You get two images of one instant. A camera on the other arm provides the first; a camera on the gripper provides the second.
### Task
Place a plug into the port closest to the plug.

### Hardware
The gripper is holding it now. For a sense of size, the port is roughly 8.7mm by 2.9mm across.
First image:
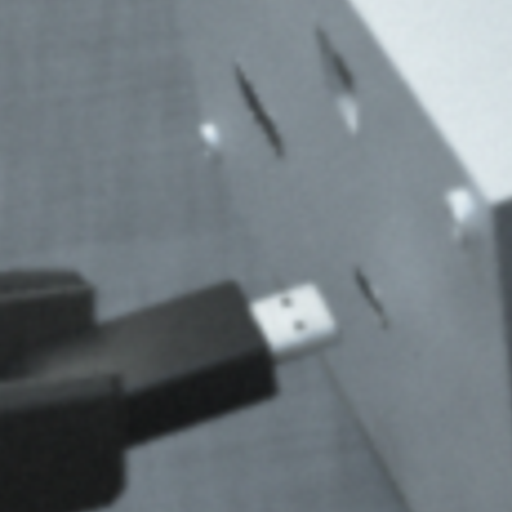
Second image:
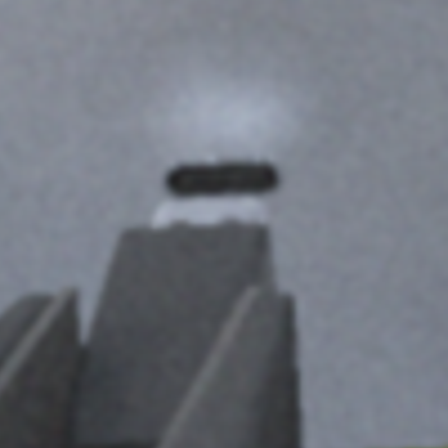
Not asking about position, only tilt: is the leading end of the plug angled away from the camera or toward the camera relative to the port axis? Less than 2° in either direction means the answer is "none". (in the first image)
none
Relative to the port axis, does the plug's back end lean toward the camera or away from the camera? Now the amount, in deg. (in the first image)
0°
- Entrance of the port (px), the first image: [372, 298]
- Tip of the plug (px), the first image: [327, 312]
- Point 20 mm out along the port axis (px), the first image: [173, 367]
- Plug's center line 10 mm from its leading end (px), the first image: [227, 346]
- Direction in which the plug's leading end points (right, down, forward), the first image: [0.90, -0.31, 0.29]
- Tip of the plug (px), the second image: [212, 211]
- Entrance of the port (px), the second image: [222, 180]
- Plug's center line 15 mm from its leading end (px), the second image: [183, 328]
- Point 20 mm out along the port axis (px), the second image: [185, 332]
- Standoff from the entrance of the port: 4.5 mm
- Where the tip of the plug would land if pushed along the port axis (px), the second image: [220, 180]
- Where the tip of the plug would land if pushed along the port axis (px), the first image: [371, 297]
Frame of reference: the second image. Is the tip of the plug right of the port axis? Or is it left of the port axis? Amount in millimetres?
0.2 mm left
